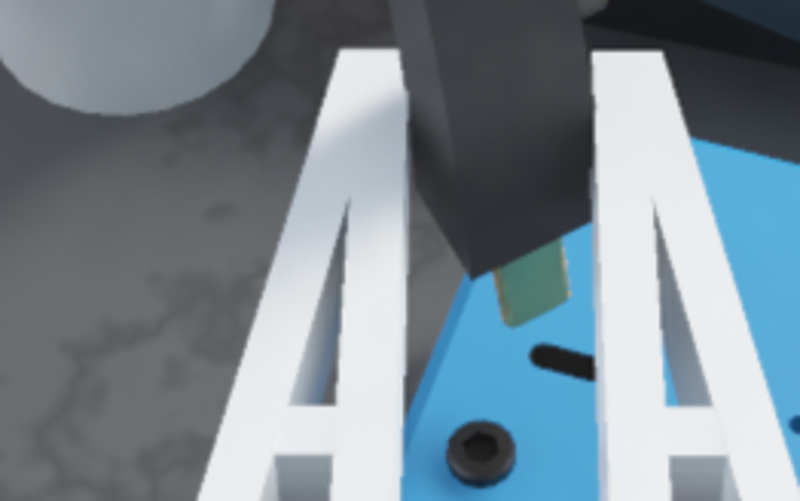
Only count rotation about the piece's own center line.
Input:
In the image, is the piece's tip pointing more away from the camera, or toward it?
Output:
Away
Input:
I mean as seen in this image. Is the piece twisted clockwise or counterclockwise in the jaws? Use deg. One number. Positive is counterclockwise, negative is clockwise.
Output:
27
